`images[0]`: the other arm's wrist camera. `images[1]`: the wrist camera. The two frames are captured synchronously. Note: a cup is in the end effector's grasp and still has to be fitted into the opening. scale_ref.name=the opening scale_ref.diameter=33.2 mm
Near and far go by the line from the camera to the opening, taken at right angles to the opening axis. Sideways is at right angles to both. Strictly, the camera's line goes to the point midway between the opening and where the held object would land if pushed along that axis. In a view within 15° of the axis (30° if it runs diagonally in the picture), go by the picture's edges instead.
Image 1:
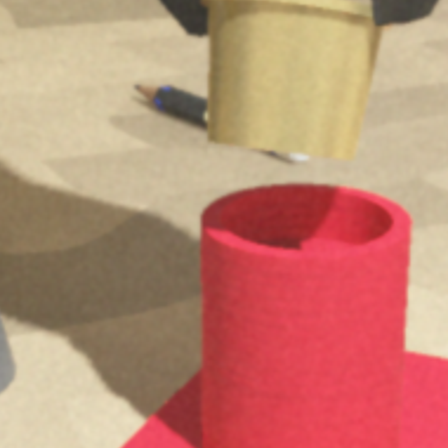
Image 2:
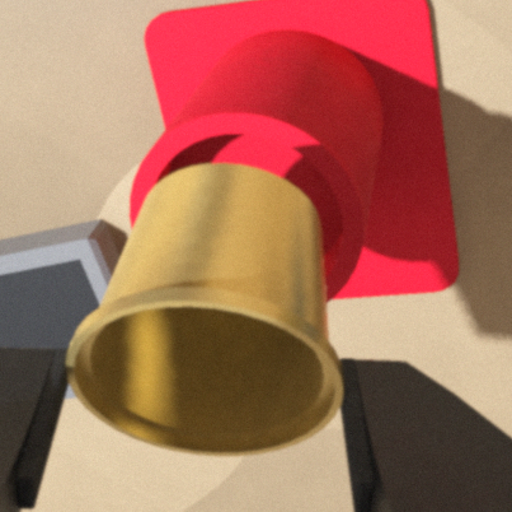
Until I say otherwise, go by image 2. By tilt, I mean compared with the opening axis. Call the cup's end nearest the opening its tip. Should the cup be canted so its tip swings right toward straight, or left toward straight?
Right
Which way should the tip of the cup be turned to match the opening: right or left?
Right
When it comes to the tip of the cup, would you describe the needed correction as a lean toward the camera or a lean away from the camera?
Away
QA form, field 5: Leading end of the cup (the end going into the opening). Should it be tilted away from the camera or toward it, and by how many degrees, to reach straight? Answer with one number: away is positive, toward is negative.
16°
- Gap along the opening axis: 15 mm
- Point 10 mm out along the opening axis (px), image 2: (231, 255)
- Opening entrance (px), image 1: (306, 217)
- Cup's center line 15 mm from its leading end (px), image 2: (217, 310)
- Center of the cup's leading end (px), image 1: (280, 151)
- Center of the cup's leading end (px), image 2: (231, 228)
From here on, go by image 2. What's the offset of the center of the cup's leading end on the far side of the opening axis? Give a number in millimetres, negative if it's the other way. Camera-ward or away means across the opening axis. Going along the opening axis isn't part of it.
-8
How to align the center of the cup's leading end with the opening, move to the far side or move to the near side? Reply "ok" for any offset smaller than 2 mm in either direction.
Far side
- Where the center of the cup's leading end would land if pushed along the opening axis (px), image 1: (279, 228)
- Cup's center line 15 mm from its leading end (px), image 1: (290, 69)
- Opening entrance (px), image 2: (245, 224)
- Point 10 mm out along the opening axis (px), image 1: (308, 168)
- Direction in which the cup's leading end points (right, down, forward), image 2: [0.04, -0.66, 0.75]
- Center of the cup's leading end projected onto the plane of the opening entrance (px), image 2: (252, 184)
